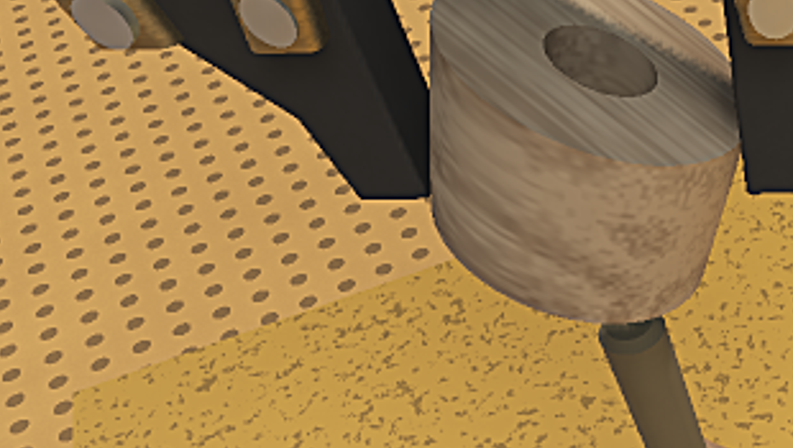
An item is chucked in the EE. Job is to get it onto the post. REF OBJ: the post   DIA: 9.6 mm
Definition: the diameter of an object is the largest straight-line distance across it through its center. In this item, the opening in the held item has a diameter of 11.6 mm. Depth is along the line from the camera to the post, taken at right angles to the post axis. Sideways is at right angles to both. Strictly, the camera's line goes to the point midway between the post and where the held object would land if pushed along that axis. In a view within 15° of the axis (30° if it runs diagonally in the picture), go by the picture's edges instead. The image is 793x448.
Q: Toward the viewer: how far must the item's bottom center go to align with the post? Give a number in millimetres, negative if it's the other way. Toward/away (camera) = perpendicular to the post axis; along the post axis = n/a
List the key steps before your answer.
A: Bottom at [575, 228], post at [628, 322]
Gap along the axis ≈ 16.6 mm
Pushed straight on, it lands at [616, 329]
Its miss has a component of 2.8 px toward the viewer
Scale that way ≈ 5.0 px/mm
Offset = 2.8 / 5.0 = 0.6 mm
Answer: -0.6

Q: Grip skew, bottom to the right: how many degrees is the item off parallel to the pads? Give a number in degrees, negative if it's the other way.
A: -23

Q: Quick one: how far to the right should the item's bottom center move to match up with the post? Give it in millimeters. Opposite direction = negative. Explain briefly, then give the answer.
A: Bottom at [575, 228], post at [628, 322]
Gap along the axis ≈ 16.6 mm
Pushed straight on, it lands at [616, 329]
Its miss has a component of 14.0 px to the left
Scale that way ≈ 7.25 px/mm
Offset = 14.0 / 7.25 = 1.9 mm
Answer: 1.9

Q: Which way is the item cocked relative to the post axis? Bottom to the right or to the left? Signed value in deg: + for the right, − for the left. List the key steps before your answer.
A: Bottom at [575, 228]
20 mm back along its center line: [600, 71]
If it were straight, that would be at [509, 63]
The difference has a component of 82.2 px to the right
At about 9.74 px/mm, that's 82.2 / 9.74 = 8.4 mm
Its back end leans asin(8.4 / 20) = 25° that way, so its bottom points to the left
Answer: -25
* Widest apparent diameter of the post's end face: 49 px
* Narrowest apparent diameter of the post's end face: 34 px
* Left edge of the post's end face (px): [605, 330]
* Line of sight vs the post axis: 49°
